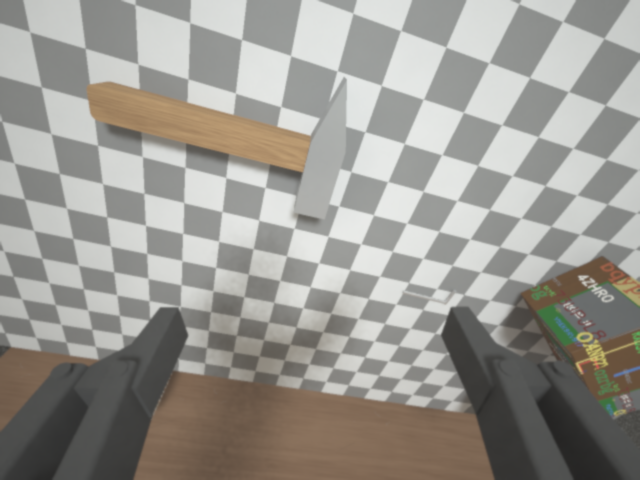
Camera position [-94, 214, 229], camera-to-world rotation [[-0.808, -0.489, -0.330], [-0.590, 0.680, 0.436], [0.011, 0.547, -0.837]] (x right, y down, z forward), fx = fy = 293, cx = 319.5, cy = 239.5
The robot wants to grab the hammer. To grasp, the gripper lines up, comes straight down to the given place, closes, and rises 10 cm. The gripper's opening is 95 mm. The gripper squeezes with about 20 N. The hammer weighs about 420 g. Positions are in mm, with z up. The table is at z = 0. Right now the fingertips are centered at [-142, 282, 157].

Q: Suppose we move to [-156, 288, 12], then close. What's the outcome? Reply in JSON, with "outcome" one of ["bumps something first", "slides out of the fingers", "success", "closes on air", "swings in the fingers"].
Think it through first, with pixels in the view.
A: Open fingertips: [266, 192] and [384, 193]
Their height above the table: 12 mm
Way in: clear.
The fingers overlap it by 14 mm from their tips.
Width at the pads: 26 mm
Once gripped, the pads press on it about 5° from head-on.
Weight: about 420 g
Center of mass: [312, 160], 27 mm horizontally from the middle of where it's gripped
The pads can hold that.
Answer: {"outcome": "success"}

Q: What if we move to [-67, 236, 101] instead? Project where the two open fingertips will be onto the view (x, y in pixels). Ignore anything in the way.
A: [94, 54] and [351, 57]

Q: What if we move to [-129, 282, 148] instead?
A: [158, 291] and [413, 291]
